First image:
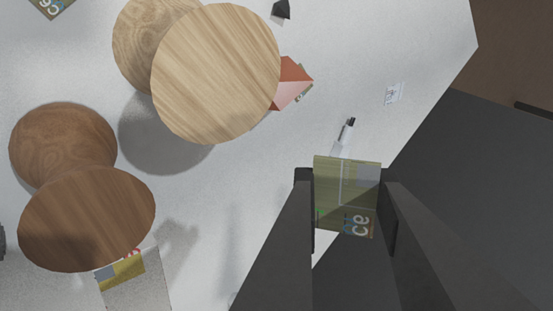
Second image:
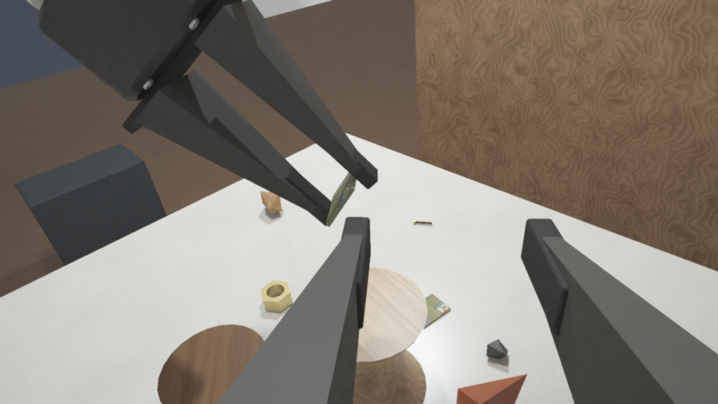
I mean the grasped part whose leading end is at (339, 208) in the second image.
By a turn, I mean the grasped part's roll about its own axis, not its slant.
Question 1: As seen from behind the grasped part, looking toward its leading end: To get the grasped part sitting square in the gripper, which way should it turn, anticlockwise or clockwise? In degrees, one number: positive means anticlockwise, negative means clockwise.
13
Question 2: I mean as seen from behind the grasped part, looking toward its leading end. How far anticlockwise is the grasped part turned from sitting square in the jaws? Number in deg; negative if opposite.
-13
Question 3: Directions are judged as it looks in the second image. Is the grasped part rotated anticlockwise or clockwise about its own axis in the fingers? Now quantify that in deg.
13° anticlockwise
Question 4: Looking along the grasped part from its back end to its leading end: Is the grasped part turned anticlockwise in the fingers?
no
